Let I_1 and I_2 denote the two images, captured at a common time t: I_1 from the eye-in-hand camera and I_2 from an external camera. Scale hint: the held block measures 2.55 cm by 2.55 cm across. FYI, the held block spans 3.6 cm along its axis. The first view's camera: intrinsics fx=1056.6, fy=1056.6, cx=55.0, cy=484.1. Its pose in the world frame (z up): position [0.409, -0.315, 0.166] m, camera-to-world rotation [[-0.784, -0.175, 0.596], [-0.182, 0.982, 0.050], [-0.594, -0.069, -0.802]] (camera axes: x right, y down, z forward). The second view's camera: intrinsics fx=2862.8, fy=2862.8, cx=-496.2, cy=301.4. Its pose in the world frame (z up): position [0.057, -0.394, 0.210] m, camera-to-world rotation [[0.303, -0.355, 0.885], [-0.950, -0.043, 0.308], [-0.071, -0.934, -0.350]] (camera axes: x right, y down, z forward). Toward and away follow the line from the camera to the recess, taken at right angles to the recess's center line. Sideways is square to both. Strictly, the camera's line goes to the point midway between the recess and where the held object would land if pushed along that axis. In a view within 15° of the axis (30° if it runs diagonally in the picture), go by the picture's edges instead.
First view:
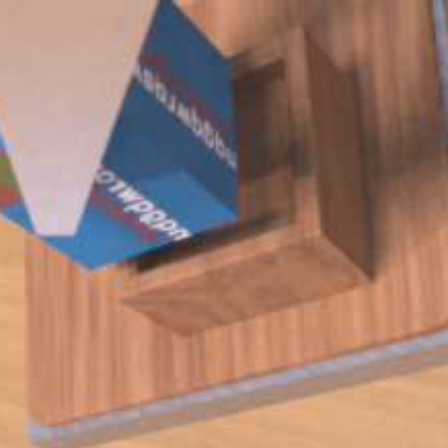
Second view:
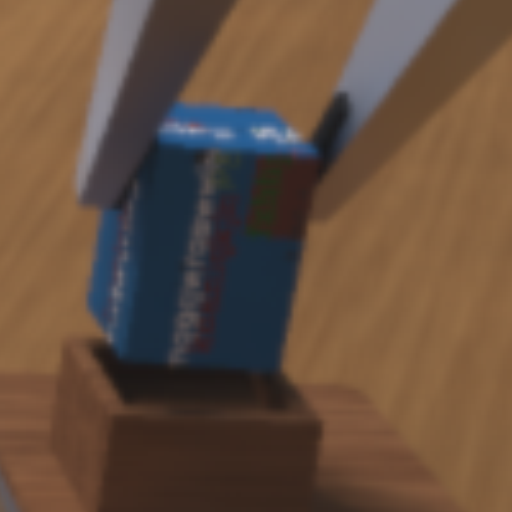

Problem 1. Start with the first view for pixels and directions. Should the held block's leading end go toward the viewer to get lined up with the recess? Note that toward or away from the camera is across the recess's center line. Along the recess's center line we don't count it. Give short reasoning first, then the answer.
The first view: leading end at [159, 170], recess at [205, 165]
The second view: leading end at [180, 339], recess at [190, 376]
Let g be the gap along the axis, d the offset away from the first view's camera, and s the offset downward in the first view
s ≈ 4.7 mm
In the first view it looks 4.9 mm out along the axis: 0.65 g + 0.76 d - 0.02 s = 4.9
In the second view it looks 5.7 mm out along the axis: 0.94 g + 0.29 d + 0.19 s = 5.7
Solving: g = 4.2 mm, d = 3.0 mm
=> yes
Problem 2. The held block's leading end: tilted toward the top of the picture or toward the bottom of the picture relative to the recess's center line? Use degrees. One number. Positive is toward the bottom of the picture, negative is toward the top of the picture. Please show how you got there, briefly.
Leading end at [159, 170]
10 mm back along its center line: [121, 138]
If it were straight, that would be at [122, 140]
The difference has a component of 0.5 px toward the top of the picture
At about 7.32 px/mm, that's 0.5 / 7.32 = 0.1 mm
Its rear end leans asin(0.1 / 10) = 1° that way, so its leading end points toward the bottom of the picture
=> +1
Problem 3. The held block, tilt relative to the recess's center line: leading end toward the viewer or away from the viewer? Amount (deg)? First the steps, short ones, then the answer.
Leading end at [159, 170]
10 mm back along its center line: [121, 138]
If it were straight, that would be at [122, 140]
The difference has a component of 1.4 px away from the viewer
At about 5.05 px/mm, that's 1.4 / 5.05 = 0.3 mm
Its rear end leans asin(0.3 / 10) = 2° that way, so its leading end points toward the viewer
=> 2 degrees toward
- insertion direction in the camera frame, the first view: [0.60, 0.20, 0.77]
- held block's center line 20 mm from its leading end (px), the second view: [201, 222]
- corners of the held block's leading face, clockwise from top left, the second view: [85, 307], [236, 317], [280, 372], [122, 362]
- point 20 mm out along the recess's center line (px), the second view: [207, 259]
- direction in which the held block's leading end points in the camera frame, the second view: [-0.08, 0.94, 0.33]
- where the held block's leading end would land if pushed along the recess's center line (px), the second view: [177, 363]
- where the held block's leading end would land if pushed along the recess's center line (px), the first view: [173, 181]
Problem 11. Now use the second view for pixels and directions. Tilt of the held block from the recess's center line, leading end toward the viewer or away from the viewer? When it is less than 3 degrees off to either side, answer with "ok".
ok
